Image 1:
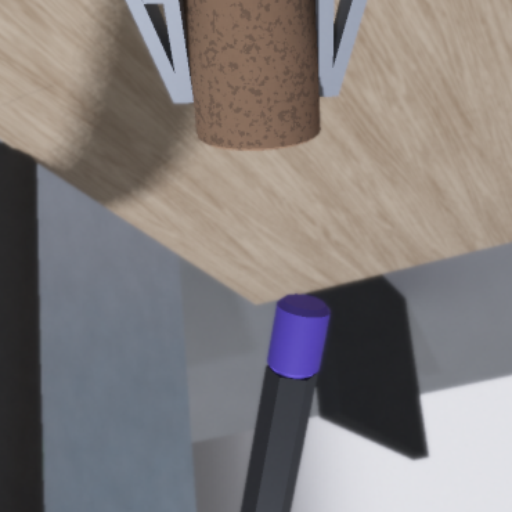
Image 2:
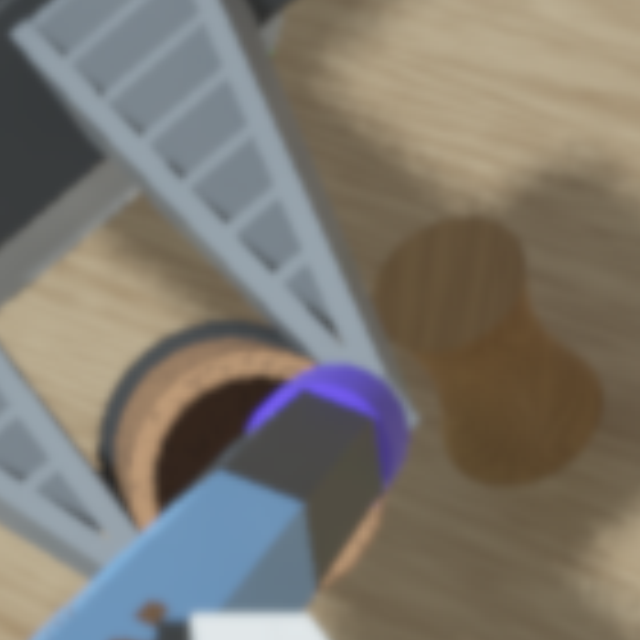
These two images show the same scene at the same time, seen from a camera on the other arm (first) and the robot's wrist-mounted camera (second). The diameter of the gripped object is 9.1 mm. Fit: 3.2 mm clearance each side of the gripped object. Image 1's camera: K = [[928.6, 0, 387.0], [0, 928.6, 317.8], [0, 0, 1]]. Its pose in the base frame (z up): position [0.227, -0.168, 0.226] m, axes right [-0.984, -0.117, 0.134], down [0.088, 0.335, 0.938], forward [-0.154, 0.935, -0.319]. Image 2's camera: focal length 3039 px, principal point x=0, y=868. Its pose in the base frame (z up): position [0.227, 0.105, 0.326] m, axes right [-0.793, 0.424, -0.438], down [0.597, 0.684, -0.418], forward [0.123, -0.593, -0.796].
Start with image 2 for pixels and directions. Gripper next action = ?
Tilt the gripped object's back end 13 deg right and 5 deg up in the image, pivoting on its leading end. Shift the gripped object 2.7 mm left and 5.3 mm down in the image. Then guide it straight in.
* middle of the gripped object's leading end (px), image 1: x=304, y=301
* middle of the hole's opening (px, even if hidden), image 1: x=259, y=133
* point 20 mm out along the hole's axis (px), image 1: x=268, y=252
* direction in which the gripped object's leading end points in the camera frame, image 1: [0.20, -0.92, -0.34]
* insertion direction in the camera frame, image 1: [-0.01, -0.89, -0.45]
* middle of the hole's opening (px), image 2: x=259, y=481
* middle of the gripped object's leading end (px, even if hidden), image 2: x=339, y=432
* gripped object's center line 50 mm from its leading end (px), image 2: x=218, y=576
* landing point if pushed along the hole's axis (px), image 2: x=297, y=409
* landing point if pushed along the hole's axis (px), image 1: x=295, y=136
